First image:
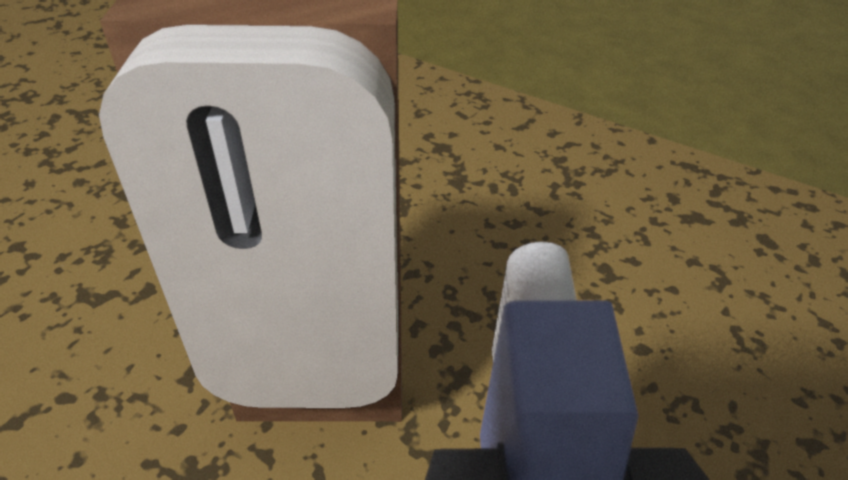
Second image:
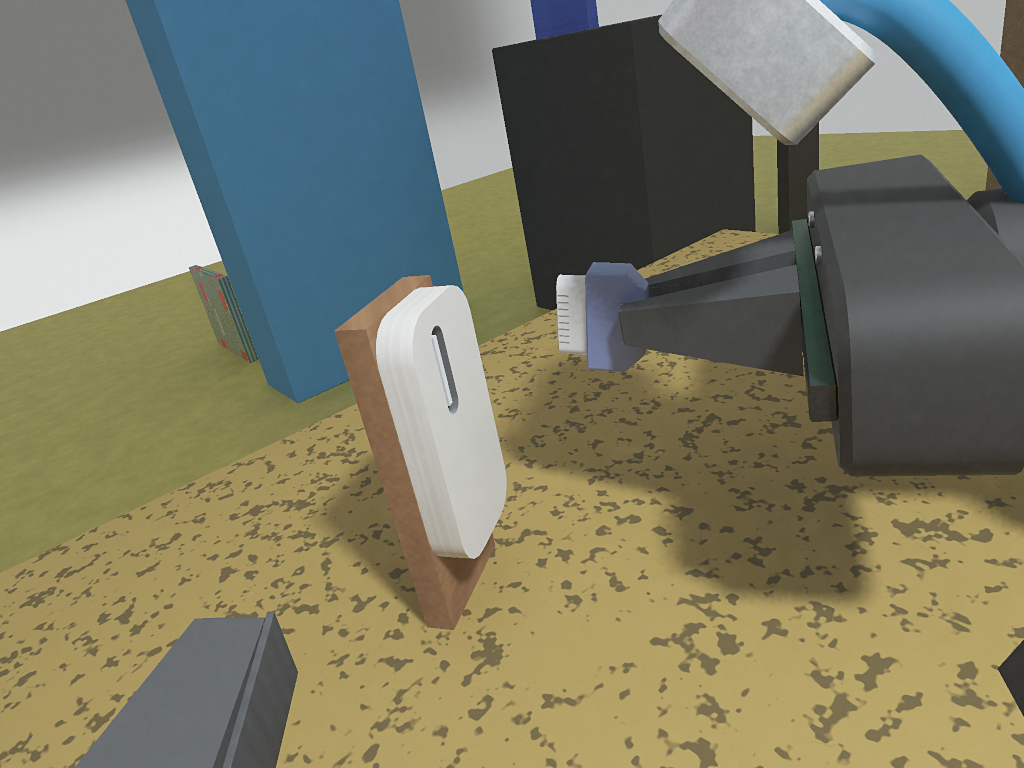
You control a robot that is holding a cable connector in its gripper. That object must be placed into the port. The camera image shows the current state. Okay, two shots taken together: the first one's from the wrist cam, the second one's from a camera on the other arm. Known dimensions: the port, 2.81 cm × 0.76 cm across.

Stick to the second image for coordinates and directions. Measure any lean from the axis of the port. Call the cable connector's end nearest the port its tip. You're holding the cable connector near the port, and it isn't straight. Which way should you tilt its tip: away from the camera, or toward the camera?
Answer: away

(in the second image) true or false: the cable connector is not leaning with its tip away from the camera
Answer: true

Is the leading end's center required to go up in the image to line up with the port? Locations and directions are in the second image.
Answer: No

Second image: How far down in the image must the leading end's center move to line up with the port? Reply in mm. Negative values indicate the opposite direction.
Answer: +16

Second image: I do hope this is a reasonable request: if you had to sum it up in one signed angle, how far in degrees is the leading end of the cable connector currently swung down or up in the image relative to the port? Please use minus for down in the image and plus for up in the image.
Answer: +6°

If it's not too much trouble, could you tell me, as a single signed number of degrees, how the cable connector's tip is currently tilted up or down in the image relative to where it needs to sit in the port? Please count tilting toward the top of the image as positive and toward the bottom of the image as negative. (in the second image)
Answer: +6°

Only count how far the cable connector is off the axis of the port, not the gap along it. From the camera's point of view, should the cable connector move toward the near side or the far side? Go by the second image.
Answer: Toward the near side.

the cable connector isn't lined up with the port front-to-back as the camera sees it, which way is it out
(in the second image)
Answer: back, away from the camera

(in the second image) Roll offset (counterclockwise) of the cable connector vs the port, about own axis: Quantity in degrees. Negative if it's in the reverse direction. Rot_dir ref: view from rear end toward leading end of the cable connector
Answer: 0
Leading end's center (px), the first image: (526, 307)
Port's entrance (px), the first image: (227, 184)
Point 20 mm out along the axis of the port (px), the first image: (194, 277)
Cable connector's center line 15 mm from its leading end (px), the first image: (540, 414)
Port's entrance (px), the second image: (445, 370)
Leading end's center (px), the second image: (559, 314)
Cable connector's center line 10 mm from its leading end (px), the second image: (589, 316)
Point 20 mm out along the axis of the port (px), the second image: (509, 368)
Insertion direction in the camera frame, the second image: [-0.94, 0.02, 0.34]
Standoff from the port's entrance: 23 mm
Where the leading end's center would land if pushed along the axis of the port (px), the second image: (494, 318)
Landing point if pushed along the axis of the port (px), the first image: (508, 195)

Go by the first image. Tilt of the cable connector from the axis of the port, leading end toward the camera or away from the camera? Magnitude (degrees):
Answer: 7° toward

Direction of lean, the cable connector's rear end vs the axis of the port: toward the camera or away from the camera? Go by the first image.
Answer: Away

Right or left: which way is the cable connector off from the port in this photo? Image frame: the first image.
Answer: It's off to the right.

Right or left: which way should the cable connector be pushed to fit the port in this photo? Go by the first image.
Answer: It should be pushed to the left.
